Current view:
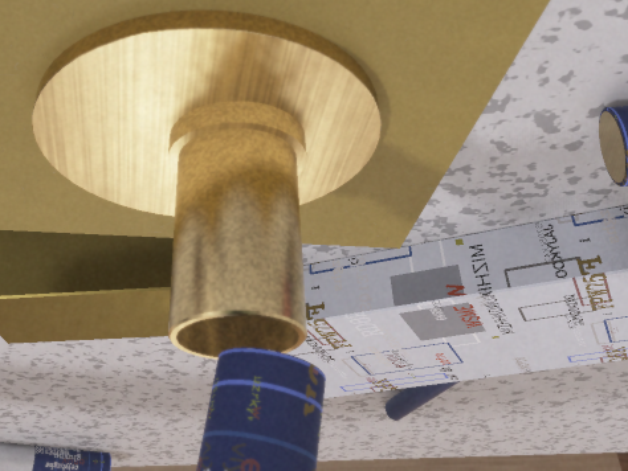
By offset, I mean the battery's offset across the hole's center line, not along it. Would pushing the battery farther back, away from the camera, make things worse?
Yes
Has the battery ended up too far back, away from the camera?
Yes
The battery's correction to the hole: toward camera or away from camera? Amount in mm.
Toward camera, 2.3 mm.
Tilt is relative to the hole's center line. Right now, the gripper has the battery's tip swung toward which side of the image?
Right
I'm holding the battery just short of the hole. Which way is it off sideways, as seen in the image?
Right.
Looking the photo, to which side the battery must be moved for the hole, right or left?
Left
